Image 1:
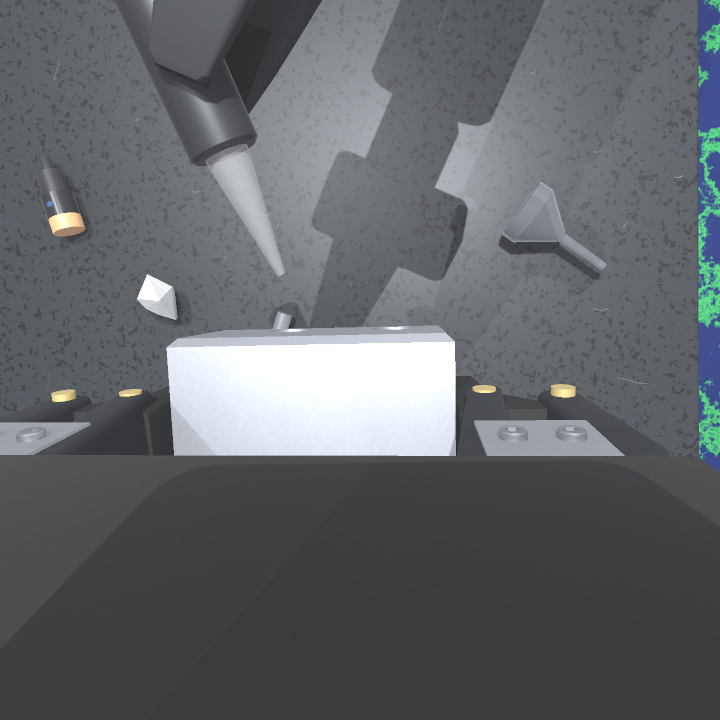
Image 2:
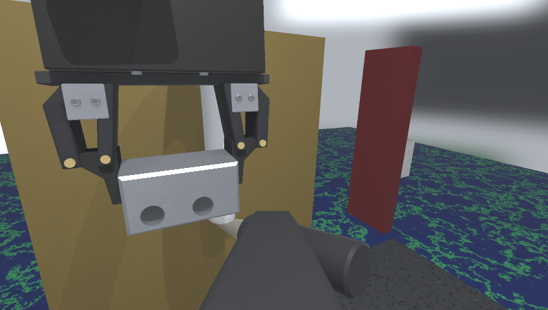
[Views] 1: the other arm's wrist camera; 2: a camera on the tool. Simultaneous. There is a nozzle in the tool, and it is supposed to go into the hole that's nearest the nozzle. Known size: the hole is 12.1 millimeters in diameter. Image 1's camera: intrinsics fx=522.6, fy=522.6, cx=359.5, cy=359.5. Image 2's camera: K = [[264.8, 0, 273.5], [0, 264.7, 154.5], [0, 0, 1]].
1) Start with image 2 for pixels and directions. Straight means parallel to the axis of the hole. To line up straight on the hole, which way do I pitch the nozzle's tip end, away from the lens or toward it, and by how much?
Toward the lens, 4°
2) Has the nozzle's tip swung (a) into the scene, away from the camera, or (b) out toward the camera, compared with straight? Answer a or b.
a
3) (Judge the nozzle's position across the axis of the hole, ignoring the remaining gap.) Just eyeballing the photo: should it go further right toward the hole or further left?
It should go further left.
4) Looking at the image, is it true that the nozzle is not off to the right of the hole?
No
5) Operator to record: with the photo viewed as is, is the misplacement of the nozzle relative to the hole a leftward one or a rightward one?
Rightward
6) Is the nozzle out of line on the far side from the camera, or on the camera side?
On the far side from the camera, 2 mm.
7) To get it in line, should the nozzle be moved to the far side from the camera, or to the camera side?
To the camera side, 2 mm.
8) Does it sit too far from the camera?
Yes.
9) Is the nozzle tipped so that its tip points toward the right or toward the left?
Its tip points toward the left.
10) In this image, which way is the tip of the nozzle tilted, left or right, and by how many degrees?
Left, 23 degrees
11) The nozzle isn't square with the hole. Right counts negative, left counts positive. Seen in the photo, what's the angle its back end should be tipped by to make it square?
23°
